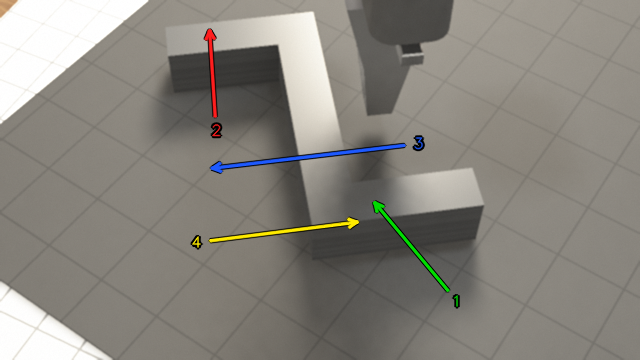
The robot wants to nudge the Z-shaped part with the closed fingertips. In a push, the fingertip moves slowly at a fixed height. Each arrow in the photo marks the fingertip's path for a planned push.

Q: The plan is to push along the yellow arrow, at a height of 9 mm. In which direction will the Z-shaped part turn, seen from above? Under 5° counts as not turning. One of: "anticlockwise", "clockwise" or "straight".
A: anticlockwise
